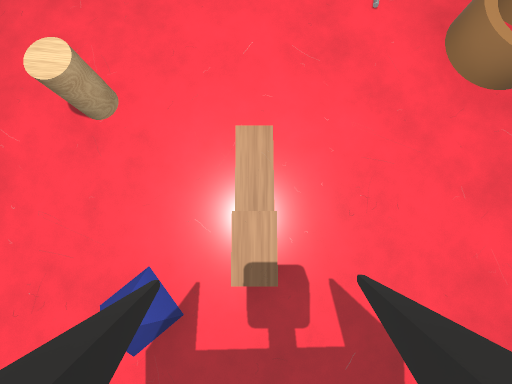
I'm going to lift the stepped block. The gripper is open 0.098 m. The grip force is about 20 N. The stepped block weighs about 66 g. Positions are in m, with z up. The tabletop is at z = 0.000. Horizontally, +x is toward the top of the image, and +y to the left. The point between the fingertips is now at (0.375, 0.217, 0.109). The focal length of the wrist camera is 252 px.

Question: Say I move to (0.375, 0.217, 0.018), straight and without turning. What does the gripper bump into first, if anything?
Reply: Nothing

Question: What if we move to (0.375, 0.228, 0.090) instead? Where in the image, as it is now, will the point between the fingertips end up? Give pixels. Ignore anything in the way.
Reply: (238, 274)

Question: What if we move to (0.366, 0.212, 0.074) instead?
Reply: (267, 285)
